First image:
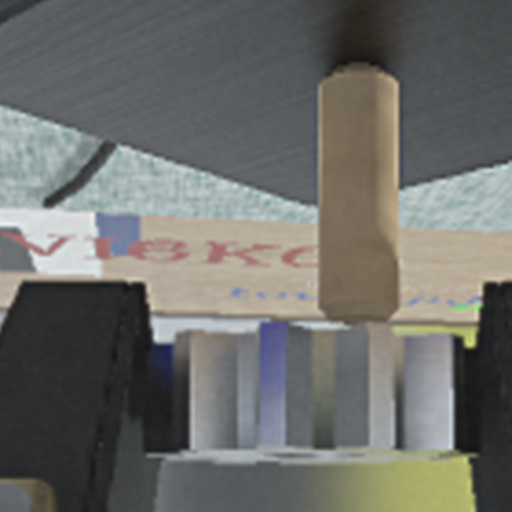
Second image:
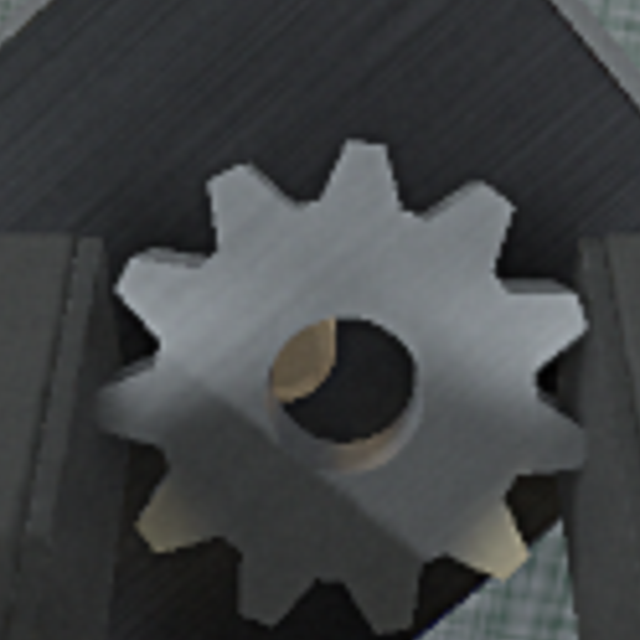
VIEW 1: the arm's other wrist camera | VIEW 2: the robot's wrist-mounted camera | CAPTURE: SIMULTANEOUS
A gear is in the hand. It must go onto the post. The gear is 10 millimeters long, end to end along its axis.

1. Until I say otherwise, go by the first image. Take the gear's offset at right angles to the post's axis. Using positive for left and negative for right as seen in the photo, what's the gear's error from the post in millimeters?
+4 mm
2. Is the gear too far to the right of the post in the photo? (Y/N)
N
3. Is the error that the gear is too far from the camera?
No
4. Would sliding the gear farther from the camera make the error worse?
No
